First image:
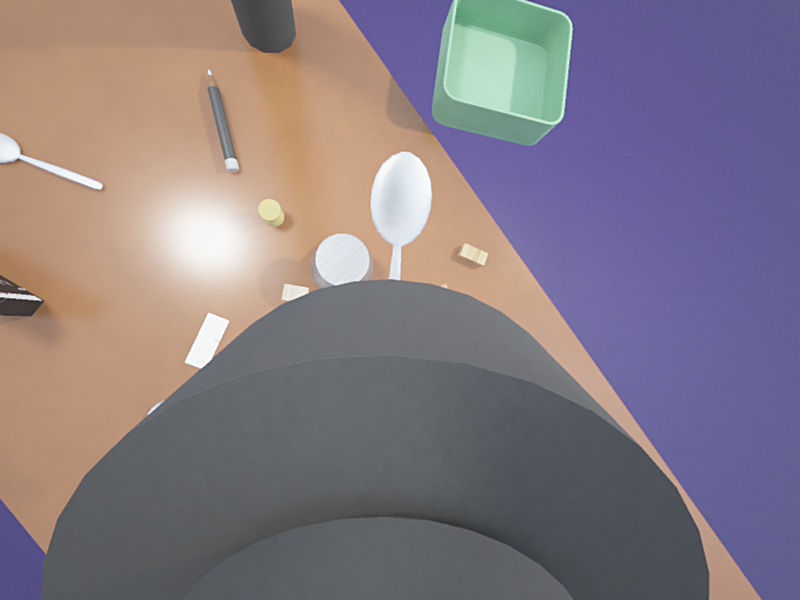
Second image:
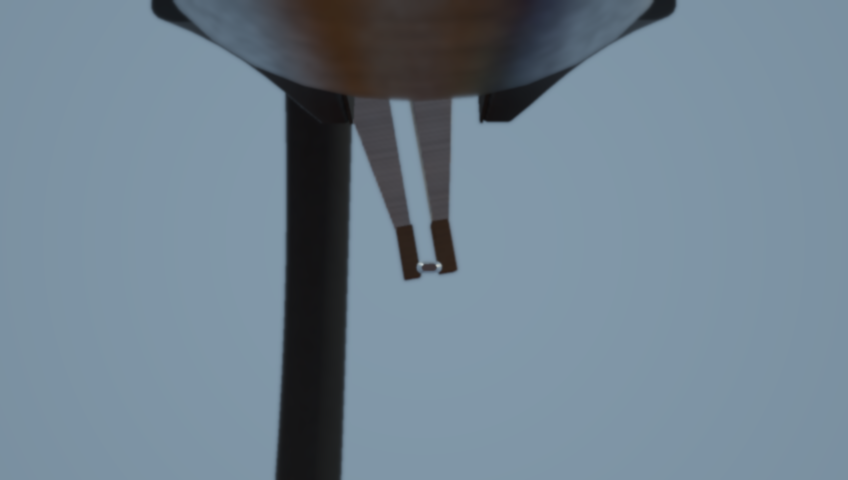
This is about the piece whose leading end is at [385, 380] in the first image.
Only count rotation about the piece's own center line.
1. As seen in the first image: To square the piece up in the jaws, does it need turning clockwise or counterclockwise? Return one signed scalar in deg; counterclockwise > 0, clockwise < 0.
-8.0
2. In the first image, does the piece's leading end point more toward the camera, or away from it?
Away
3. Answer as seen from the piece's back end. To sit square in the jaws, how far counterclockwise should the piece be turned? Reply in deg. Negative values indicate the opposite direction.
-8.0
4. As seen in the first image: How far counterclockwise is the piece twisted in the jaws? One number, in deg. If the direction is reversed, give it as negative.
8.0
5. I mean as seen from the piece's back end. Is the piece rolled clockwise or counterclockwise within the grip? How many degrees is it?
Counterclockwise, 8.0 degrees
